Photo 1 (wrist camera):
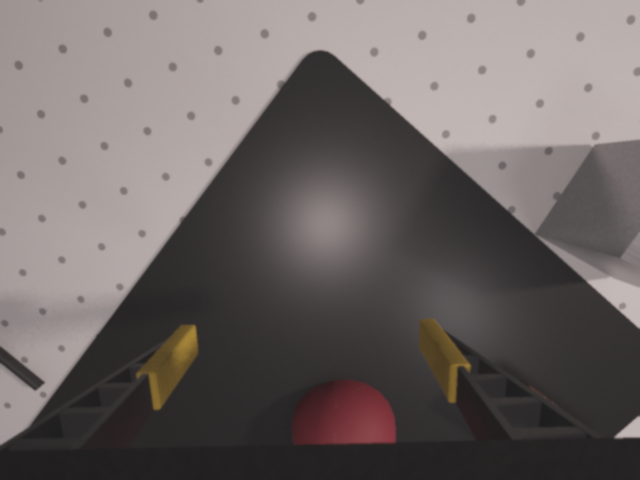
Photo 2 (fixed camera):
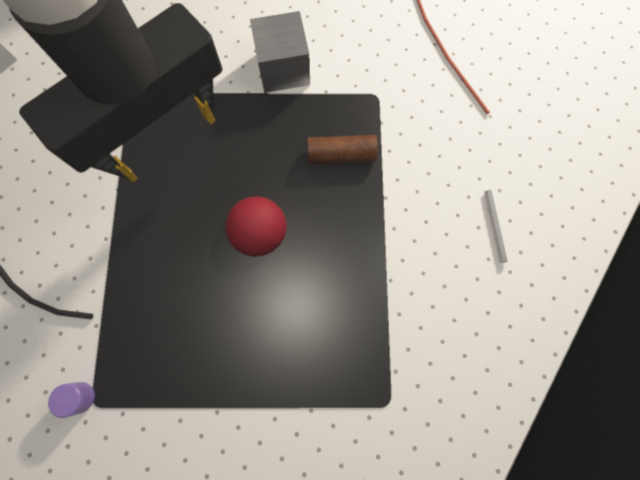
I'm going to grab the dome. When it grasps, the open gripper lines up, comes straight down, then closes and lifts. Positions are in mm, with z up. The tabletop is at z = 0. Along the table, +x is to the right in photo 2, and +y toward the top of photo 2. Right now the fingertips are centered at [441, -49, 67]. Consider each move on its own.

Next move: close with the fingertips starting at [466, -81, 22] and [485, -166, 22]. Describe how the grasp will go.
The fingers miss it, and close on air.

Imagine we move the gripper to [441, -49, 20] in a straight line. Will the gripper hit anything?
No.
